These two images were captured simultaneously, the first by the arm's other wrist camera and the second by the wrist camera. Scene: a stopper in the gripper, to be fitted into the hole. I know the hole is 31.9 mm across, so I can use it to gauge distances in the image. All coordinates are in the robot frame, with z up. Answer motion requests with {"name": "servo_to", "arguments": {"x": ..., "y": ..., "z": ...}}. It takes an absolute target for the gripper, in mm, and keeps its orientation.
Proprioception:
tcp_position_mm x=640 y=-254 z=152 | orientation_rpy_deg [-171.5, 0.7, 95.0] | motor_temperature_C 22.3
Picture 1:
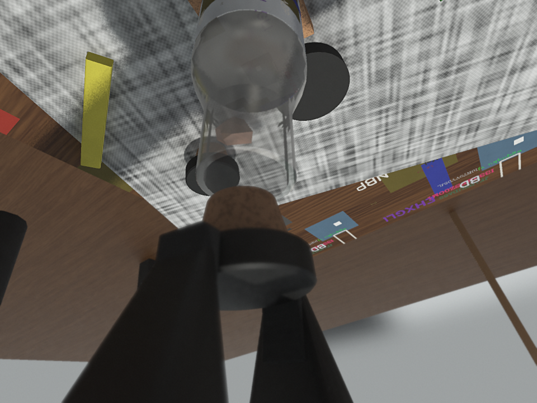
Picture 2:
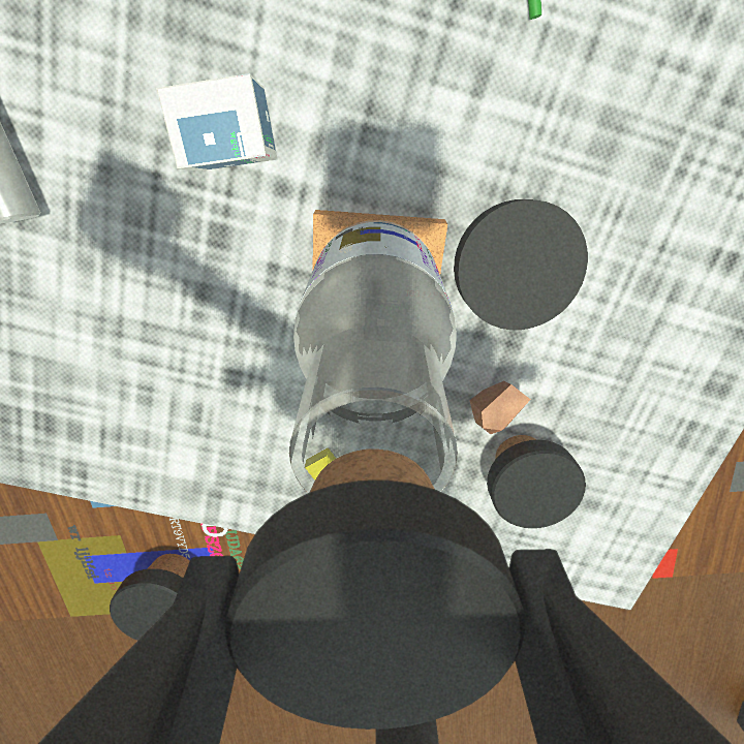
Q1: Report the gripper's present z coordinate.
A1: 152 mm
